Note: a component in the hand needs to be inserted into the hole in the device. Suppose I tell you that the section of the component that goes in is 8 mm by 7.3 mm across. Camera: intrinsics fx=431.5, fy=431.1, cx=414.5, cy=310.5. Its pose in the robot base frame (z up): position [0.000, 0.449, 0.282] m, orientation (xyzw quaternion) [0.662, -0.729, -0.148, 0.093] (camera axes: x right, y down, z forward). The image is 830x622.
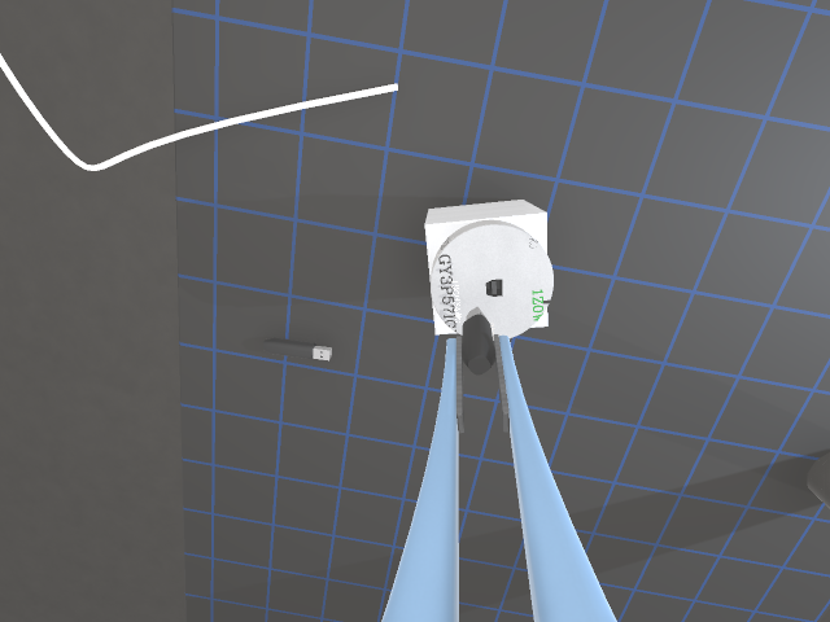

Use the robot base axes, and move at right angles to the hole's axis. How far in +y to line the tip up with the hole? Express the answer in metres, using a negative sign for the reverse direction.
-0.010

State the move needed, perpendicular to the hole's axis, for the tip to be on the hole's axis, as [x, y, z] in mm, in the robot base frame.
[10.1, -10.0, 0.0]

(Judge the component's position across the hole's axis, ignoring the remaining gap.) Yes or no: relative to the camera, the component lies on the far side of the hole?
Yes

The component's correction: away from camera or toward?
Toward the camera.

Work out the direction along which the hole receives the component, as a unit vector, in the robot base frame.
[0.00, 0.00, -1.00]

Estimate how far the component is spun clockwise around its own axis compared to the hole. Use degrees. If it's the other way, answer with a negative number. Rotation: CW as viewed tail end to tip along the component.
-31

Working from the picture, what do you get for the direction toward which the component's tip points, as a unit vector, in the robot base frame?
[0.01, -0.05, -1.00]

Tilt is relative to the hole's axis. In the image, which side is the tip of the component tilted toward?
Right

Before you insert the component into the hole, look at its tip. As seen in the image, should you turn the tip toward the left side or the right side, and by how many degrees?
The left side, 3 degrees

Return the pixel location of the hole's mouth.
[494, 288]

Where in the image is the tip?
[476, 316]

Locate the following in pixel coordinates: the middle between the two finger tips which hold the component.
[477, 344]

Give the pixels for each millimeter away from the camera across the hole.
2.0

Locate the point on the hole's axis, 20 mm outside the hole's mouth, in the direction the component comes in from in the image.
[499, 301]

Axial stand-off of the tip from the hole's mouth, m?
0.010 m

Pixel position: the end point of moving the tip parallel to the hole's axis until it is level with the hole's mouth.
[474, 309]
